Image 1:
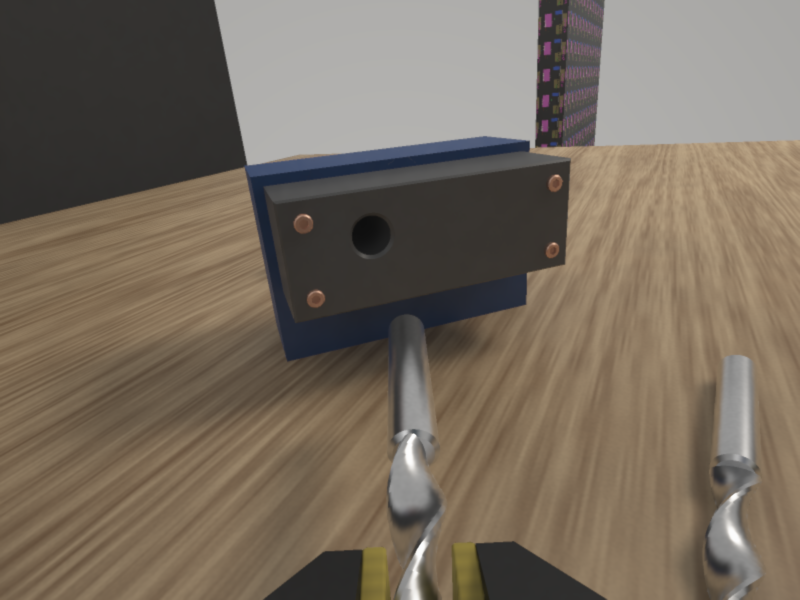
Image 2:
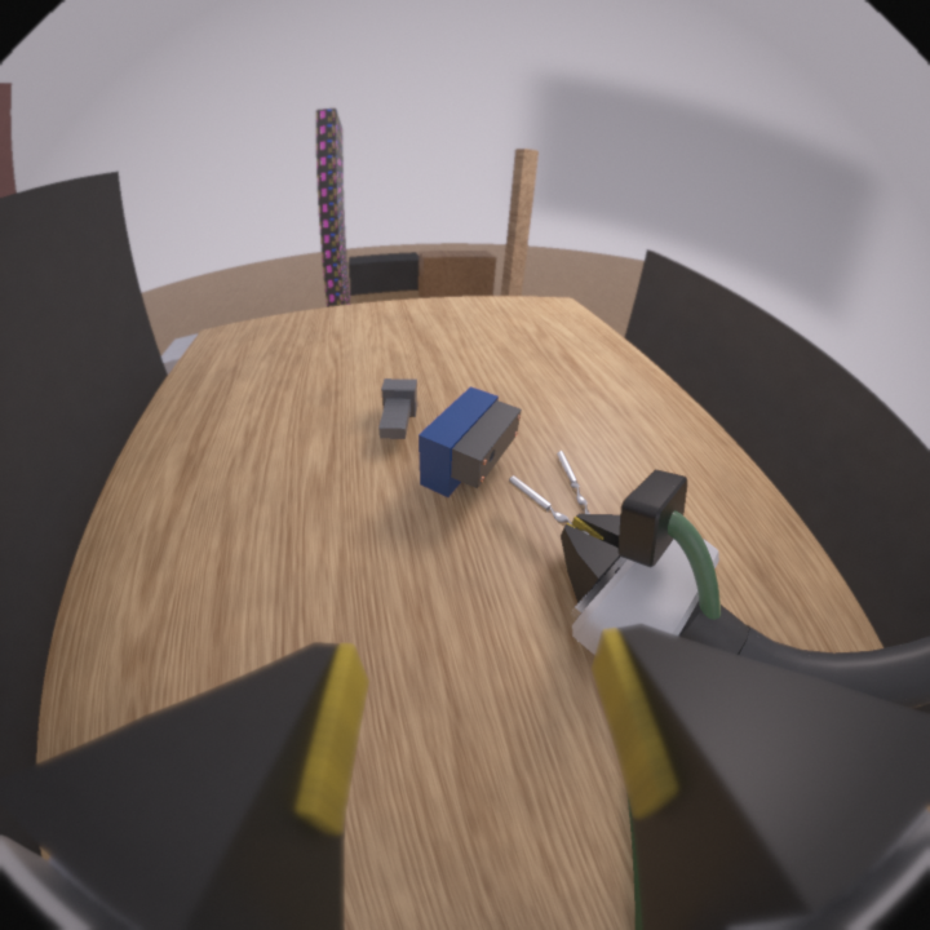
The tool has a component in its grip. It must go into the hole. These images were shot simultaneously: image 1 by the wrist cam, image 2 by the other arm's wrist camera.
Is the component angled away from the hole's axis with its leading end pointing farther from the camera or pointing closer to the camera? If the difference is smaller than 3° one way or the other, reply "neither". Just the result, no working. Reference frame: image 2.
Farther
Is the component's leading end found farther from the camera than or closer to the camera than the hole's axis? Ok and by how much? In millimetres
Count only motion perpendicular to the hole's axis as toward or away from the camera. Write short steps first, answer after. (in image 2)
Image 2: leading end at (510, 479), hole at (492, 455)
Image 1: leading end at (406, 329), hole at (372, 236)
Let g be the gap along the axis, d the offset away from image 2's camera, and s the offset downward in image 2
s ≈ 11.3 mm
In image 2 it looks 20.1 mm out along the axis: 0.96 g + 0.26 d - 0.01 s = 20.1
In image 1 it looks 17.9 mm out along the axis: 0.36 g + 0.93 d + 0.04 s = 17.9
Solving: g = 17.8 mm, d = 11.9 mm
Final answer: Farther, 11.9 mm
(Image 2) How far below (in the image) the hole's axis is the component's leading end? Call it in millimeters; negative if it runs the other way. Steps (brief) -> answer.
Leading end at (510, 479), hole at (492, 455)
Gap along the axis ≈ 17.7 mm
Pushed straight in, it lands at (490, 470)
Its miss has a component of 14.7 px down in the image
Scale that way ≈ 1.3 px/mm
Offset = 14.7 / 1.3 = 11.3 mm
Final answer: 11.3
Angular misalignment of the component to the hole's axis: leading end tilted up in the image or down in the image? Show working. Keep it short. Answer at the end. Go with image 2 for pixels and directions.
Leading end at (510, 479)
50 mm back along its center line: (560, 518)
If it were straight, that would be at (570, 504)
The difference has a component of 15.8 px down in the image
At about 1.36 px/mm, that's 15.8 / 1.36 = 11.6 mm
Its back end leans asin(11.6 / 50) = 13° that way, so its leading end points up in the image
Final answer: Up
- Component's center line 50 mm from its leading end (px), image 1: (417, 519)
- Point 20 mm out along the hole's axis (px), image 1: (401, 259)
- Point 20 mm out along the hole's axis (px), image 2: (516, 465)
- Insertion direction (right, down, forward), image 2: [-0.87, -0.37, 0.32]
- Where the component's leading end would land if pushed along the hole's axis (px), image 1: (381, 300)
